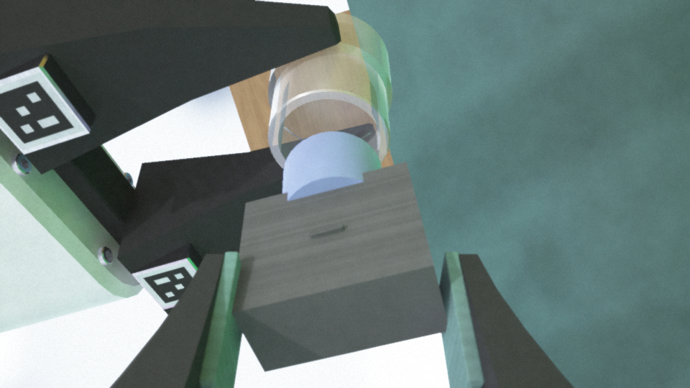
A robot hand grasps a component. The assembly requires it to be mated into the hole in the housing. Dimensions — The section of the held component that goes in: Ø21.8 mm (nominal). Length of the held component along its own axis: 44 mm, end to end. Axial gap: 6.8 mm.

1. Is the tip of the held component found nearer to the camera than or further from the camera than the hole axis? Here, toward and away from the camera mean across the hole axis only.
further
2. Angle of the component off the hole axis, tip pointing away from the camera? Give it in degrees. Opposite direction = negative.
8
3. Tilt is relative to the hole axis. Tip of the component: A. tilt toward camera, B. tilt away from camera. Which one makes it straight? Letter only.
A
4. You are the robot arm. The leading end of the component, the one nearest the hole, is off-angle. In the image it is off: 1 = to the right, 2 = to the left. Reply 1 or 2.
2
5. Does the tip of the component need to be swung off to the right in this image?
Yes.
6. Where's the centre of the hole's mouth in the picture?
(329, 141)
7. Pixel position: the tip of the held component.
(332, 171)
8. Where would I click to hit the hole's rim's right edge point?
(380, 142)
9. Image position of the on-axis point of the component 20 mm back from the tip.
(336, 228)
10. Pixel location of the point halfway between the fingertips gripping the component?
(341, 277)
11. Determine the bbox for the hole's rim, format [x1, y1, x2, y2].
[278, 99, 380, 179]
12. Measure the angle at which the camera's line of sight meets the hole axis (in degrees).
39
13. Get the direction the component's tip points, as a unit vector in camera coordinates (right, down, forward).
[-0.05, -0.59, 0.81]
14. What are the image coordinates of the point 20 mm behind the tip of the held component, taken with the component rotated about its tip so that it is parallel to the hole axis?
(331, 238)
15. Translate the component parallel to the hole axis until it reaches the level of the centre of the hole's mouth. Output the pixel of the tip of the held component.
(332, 152)
